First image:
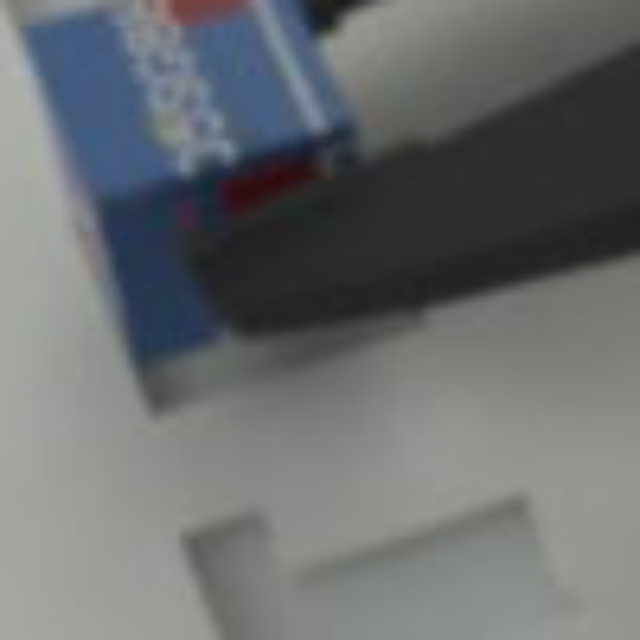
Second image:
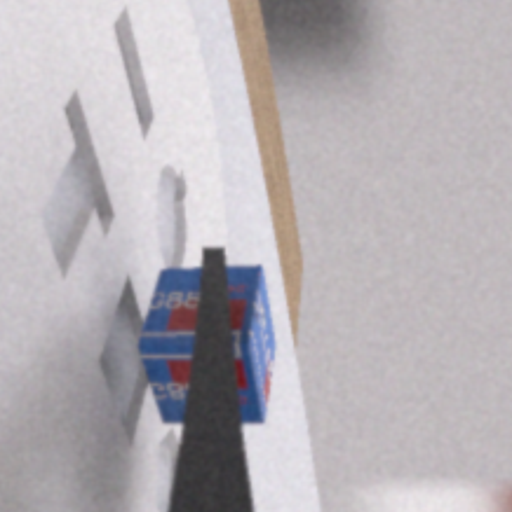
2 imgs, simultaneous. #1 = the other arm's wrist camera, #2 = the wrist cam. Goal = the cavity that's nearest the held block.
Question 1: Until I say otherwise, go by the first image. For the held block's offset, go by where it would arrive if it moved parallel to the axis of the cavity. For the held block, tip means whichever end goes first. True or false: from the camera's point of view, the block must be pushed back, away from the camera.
True
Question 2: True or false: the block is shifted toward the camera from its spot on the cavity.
True
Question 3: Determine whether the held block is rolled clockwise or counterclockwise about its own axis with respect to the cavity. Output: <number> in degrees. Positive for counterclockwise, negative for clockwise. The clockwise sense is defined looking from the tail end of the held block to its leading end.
0
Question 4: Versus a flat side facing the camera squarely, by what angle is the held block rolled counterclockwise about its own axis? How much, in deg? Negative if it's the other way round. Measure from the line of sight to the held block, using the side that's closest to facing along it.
8
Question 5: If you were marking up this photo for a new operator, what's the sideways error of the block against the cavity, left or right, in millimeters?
Left, 1.4 mm
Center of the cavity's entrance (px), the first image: [247, 272]
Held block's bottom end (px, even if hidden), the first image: [224, 245]
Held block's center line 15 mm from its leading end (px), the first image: [196, 122]
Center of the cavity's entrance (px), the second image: [129, 360]
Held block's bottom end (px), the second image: [160, 346]
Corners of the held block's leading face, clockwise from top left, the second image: [159, 271], [179, 346], [161, 420], [137, 345]
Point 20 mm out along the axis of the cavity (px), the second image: [227, 359]
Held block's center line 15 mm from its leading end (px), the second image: [234, 344]
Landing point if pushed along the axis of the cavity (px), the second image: [129, 346]
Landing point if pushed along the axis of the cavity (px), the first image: [236, 295]
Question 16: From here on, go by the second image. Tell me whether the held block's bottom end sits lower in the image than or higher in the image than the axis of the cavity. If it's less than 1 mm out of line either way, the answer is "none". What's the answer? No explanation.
Higher
